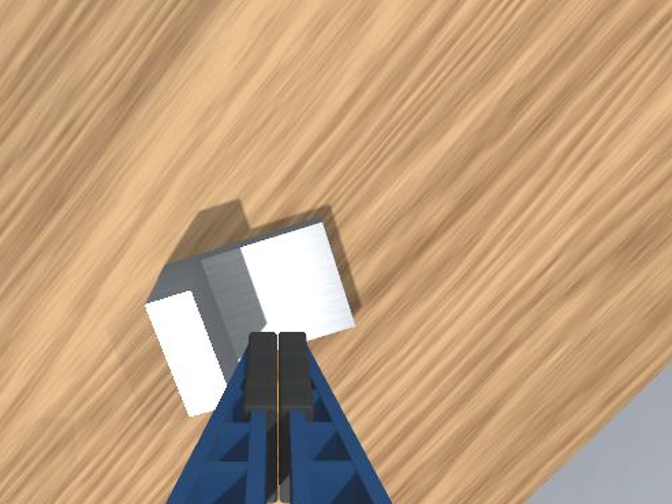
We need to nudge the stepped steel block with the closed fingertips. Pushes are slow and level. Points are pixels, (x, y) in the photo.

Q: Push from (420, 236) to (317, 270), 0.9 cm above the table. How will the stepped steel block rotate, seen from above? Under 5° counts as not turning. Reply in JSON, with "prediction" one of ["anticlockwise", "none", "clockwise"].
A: {"prediction": "none"}
